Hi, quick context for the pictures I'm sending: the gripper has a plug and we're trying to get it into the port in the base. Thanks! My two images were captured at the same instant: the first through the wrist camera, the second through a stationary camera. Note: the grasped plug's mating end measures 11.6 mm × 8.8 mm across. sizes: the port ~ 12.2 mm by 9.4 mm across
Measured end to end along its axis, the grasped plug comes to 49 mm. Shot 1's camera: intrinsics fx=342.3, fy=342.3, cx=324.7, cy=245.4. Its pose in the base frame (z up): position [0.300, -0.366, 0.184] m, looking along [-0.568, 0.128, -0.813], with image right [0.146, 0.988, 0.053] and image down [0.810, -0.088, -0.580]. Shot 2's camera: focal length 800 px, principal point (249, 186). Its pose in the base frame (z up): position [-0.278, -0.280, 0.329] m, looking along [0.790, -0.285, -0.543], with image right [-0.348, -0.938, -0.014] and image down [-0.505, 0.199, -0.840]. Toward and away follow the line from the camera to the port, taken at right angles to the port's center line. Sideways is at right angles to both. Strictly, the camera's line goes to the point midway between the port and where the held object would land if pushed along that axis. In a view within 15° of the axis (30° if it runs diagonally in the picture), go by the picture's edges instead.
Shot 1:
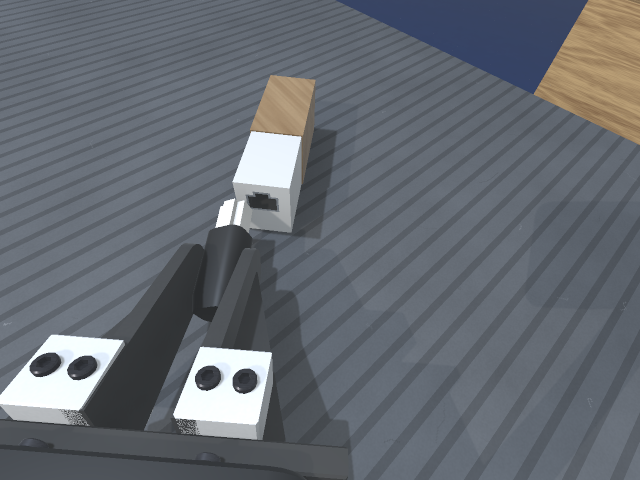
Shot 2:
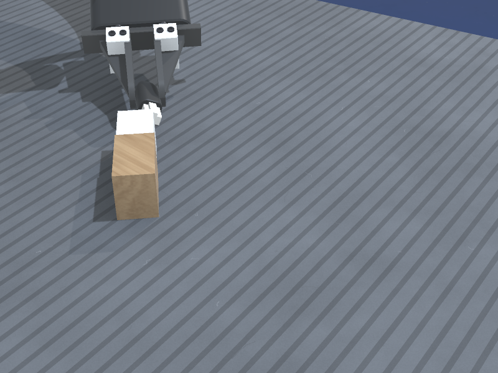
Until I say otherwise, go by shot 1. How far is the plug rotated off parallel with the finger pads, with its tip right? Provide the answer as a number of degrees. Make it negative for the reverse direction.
-4
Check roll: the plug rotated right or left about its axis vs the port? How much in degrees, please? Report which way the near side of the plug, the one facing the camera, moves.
22 degrees left
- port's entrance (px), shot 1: (262, 203)
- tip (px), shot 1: (236, 207)
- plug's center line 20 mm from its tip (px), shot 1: (228, 246)
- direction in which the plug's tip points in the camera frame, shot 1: [0.00, -0.82, 0.58]
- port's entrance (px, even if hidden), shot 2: (137, 124)
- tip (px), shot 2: (152, 119)
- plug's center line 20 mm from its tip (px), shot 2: (149, 106)
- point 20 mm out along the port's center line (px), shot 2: (137, 110)
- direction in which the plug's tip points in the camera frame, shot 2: [0.20, 0.52, -0.83]
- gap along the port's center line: 4.7 mm
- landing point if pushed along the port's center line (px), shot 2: (152, 122)
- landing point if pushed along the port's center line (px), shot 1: (239, 199)
